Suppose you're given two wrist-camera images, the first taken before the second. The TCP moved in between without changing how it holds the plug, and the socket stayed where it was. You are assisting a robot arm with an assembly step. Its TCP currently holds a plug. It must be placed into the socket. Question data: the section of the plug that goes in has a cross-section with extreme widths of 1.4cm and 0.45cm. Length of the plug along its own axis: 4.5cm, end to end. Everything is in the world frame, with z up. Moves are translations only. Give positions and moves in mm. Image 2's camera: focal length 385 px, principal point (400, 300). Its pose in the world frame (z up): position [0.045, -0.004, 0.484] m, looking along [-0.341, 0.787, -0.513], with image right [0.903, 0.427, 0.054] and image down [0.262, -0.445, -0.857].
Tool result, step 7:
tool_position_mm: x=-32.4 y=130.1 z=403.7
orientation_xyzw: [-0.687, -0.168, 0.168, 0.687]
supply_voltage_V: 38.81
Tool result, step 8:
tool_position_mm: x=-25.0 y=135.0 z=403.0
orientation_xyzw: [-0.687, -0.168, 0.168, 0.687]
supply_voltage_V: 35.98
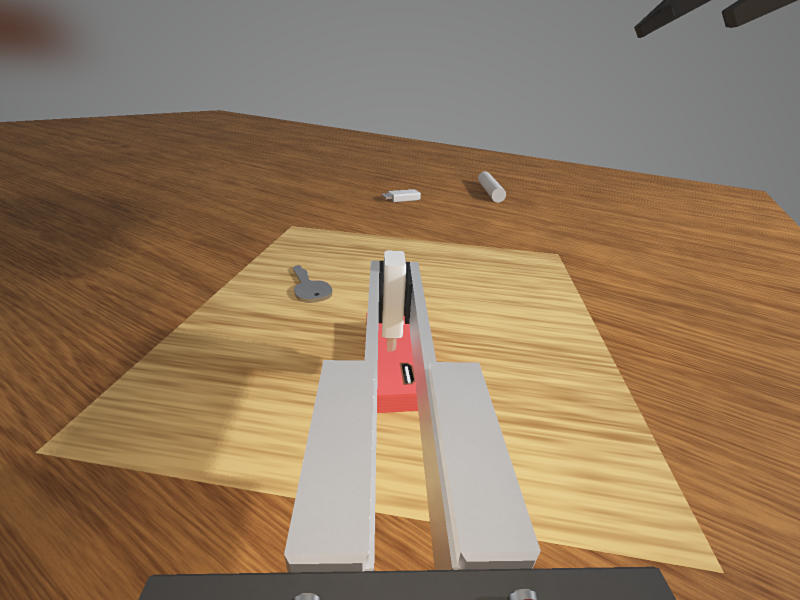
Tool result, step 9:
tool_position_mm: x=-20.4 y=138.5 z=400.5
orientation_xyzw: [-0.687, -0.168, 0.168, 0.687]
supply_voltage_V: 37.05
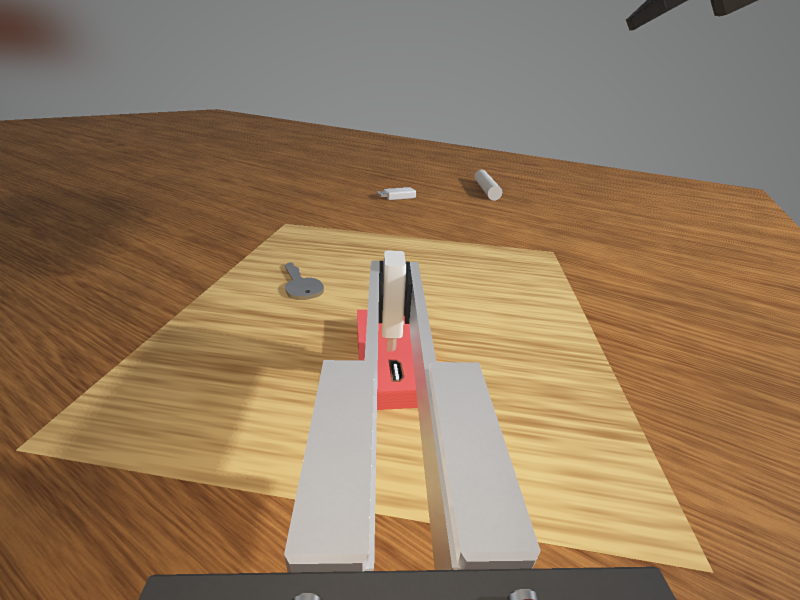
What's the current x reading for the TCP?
-20.4 mm
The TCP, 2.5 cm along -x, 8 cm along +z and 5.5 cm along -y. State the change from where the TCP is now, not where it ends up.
x=-25.0 y=-55.0 z=80.0
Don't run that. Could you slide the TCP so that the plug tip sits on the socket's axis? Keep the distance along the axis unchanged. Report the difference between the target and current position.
x=7.4 y=-8.4 z=0.0
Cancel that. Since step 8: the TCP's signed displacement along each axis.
x=4.6 y=3.5 z=-2.5
